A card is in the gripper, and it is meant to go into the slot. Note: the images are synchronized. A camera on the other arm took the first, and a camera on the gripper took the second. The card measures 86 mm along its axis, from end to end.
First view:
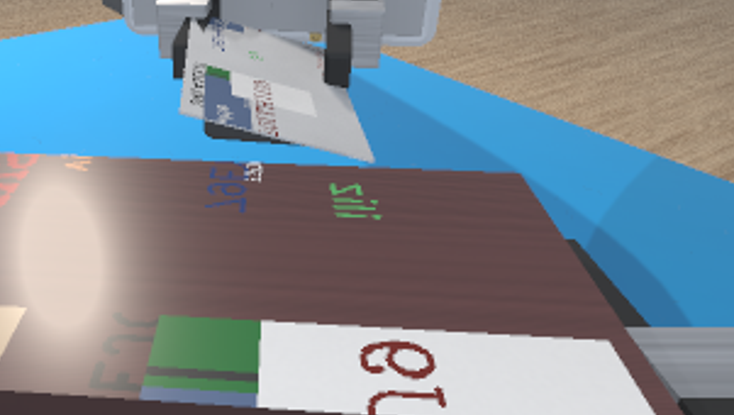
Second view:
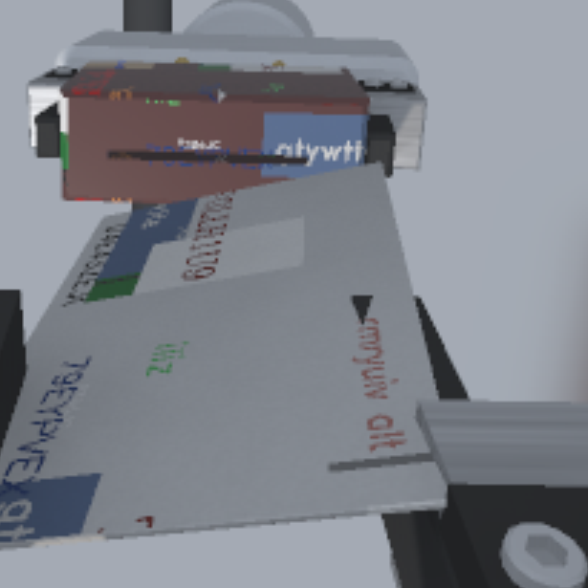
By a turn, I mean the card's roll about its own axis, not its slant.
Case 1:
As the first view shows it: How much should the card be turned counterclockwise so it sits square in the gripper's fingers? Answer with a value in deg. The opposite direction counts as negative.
16
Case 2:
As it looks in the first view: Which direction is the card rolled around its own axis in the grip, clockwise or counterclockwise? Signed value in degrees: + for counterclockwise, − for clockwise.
-16
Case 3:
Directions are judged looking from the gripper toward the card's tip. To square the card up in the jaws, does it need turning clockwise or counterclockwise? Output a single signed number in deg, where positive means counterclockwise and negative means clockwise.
-16
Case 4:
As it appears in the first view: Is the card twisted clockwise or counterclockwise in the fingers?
clockwise
